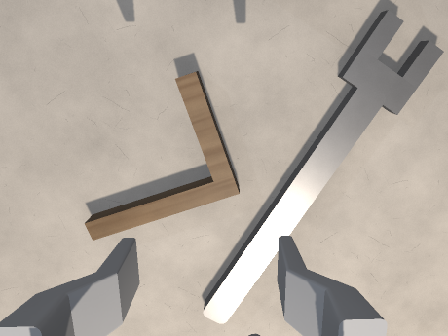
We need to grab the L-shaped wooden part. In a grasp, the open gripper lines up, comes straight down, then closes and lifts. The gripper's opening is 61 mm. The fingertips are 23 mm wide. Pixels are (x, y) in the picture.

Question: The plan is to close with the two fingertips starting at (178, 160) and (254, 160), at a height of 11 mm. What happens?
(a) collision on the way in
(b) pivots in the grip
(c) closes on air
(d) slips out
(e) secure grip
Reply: e
